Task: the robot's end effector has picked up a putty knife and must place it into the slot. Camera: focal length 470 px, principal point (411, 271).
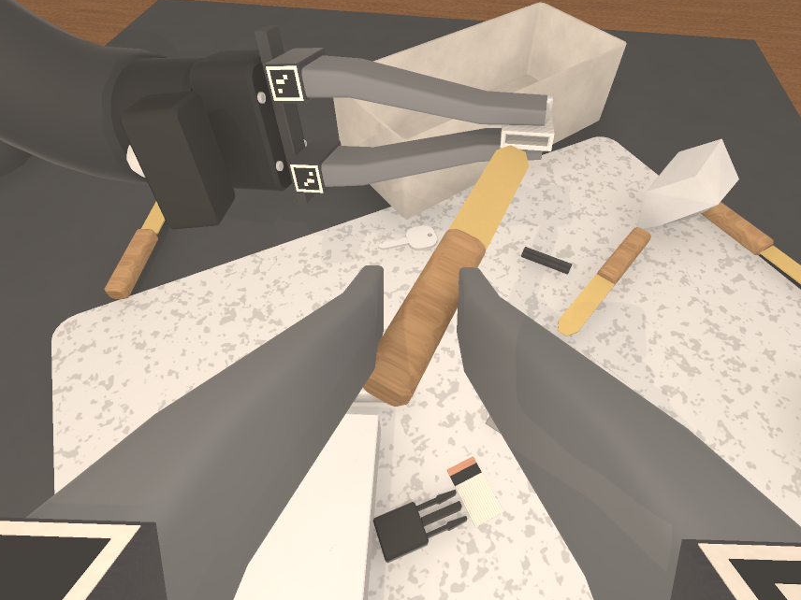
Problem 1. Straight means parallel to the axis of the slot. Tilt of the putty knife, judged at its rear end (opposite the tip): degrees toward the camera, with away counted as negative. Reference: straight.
-7°
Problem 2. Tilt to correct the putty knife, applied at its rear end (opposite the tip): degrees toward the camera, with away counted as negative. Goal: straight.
7°
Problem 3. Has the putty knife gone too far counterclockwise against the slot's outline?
No
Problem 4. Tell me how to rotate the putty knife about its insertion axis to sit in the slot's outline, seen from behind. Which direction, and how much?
Counterclockwise, 17 degrees
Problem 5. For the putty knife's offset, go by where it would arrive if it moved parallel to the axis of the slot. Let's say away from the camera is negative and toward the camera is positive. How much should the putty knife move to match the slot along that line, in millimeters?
+2.7 mm
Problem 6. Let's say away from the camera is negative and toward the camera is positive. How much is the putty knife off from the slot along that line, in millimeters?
-2.7 mm
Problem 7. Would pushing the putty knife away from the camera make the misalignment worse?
Yes
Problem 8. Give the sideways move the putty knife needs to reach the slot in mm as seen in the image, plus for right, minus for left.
+3.7 mm
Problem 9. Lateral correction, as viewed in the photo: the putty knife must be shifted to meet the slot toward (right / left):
Right
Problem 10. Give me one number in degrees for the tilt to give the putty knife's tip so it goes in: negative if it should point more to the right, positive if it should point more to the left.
+17°
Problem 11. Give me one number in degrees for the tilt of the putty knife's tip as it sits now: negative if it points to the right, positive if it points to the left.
-17°
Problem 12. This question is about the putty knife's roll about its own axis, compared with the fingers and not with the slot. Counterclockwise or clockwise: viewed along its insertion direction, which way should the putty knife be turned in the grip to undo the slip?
It should be turned counterclockwise in the grip.
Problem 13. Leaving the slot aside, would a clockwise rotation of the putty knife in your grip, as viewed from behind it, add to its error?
Yes
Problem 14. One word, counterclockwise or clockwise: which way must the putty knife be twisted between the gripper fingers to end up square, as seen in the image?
counterclockwise
